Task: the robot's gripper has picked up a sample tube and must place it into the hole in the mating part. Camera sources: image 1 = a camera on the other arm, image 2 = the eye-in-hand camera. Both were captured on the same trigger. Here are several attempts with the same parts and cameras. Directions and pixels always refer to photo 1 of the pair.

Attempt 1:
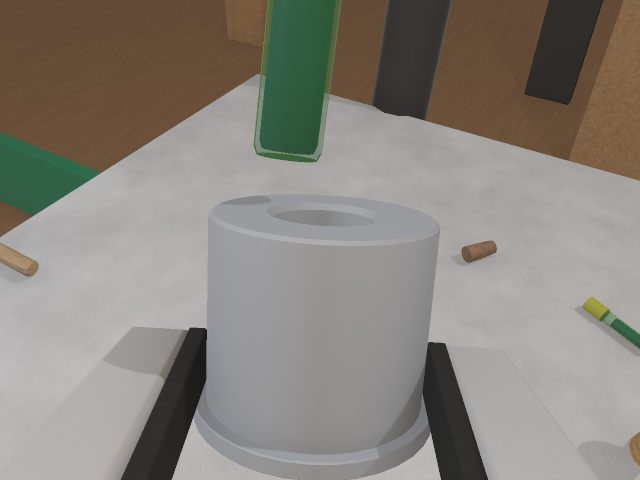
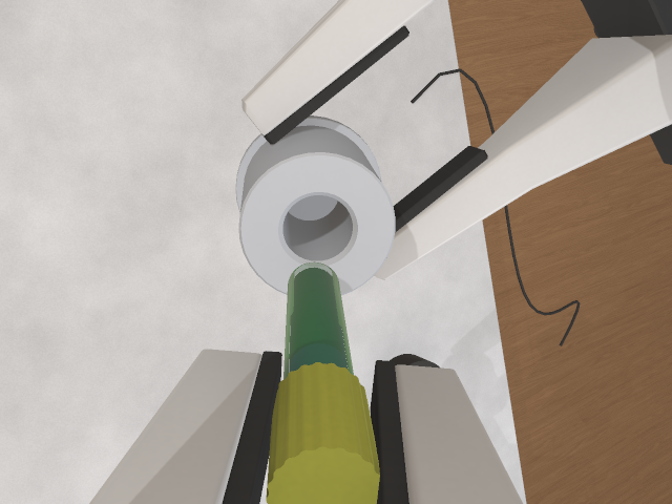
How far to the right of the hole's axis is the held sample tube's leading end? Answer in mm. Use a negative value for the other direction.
-5
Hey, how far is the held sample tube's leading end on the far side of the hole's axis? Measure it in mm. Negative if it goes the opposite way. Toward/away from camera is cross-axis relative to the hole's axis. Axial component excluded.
5
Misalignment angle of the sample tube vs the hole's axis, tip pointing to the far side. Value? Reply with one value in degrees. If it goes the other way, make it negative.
0
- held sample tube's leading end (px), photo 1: [286, 157]
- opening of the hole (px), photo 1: [324, 213]
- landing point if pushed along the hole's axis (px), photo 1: [284, 202]

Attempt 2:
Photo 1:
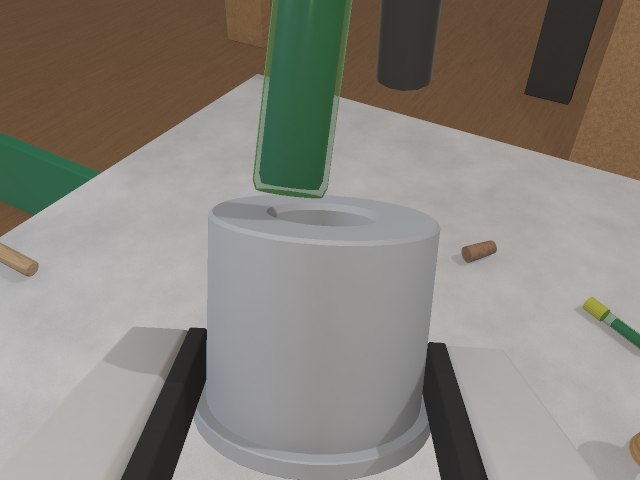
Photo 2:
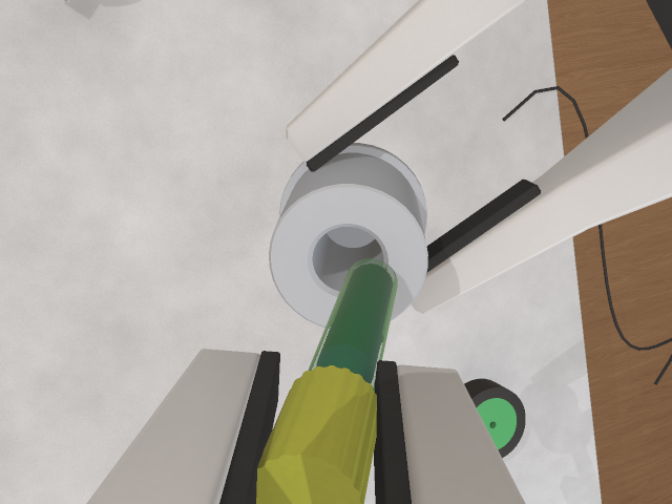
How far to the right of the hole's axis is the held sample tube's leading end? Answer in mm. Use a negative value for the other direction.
-4
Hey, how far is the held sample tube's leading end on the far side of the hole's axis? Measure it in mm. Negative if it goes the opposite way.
-2
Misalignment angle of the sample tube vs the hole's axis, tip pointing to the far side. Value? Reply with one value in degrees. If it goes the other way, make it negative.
-5
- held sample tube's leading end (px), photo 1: [289, 193]
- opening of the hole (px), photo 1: [324, 213]
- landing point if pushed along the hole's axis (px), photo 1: [288, 214]

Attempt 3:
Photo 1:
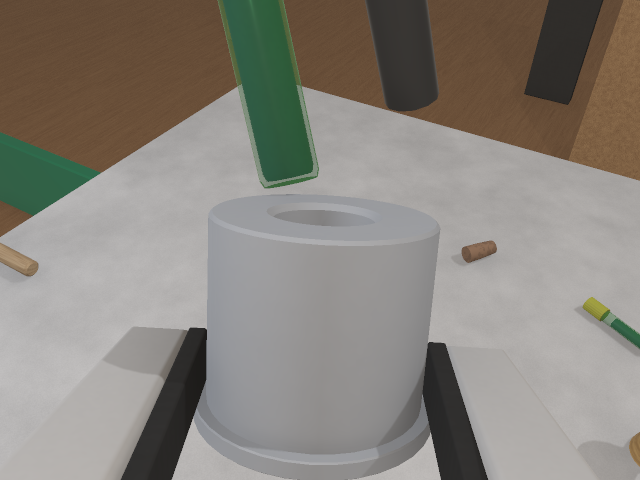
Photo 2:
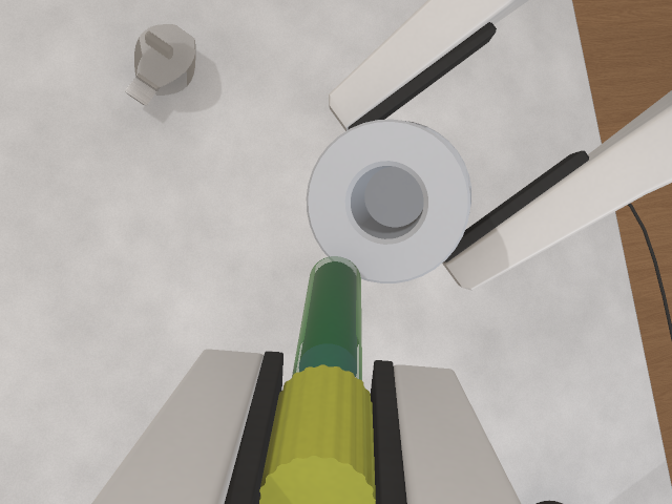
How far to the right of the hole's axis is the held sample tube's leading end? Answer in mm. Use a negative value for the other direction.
-4
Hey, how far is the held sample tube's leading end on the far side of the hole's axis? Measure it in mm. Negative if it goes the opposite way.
14
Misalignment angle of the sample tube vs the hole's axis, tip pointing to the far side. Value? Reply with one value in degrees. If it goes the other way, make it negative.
-3
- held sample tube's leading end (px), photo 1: [291, 182]
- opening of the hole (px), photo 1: [324, 213]
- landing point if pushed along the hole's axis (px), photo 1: [290, 191]
